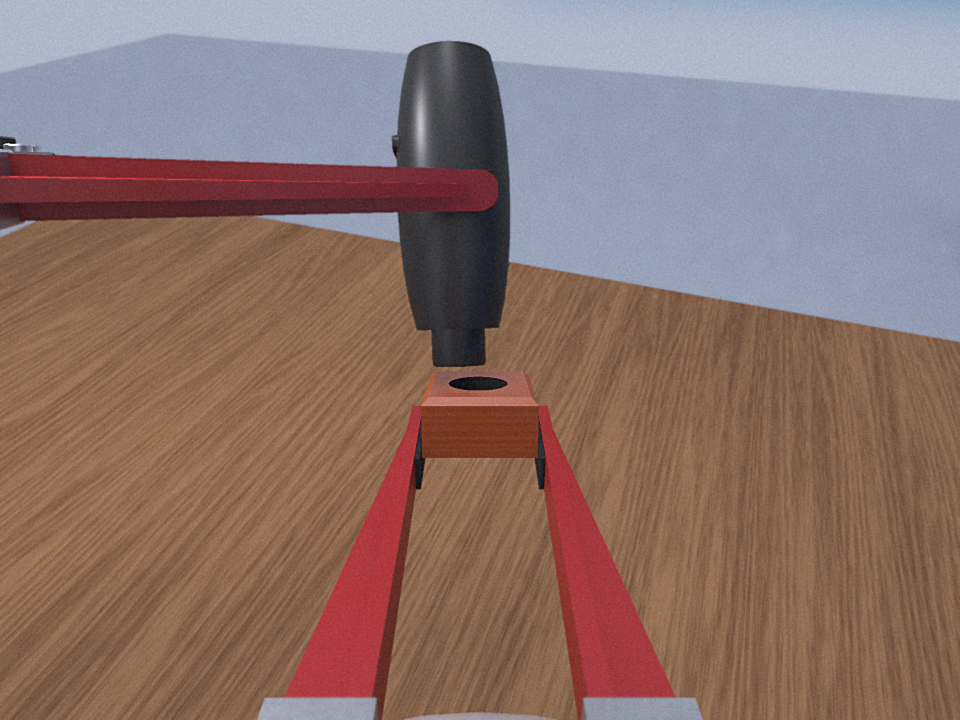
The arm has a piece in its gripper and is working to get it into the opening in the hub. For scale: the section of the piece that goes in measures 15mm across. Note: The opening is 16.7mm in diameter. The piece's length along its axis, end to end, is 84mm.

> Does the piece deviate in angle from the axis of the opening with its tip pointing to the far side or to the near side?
near side
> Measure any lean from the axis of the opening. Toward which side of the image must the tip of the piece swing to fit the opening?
Left
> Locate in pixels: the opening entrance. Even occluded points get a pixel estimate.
(478, 383)
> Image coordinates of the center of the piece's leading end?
(459, 365)
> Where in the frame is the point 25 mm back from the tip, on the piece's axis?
(456, 275)
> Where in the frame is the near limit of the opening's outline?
(478, 390)
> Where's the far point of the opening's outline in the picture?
(477, 376)
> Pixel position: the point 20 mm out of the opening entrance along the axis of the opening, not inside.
(478, 313)
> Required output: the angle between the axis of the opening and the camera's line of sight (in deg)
76
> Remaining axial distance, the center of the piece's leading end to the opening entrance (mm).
5.5 mm
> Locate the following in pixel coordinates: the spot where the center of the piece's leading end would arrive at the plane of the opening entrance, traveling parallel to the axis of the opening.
(459, 384)
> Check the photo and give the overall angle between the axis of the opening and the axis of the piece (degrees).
9
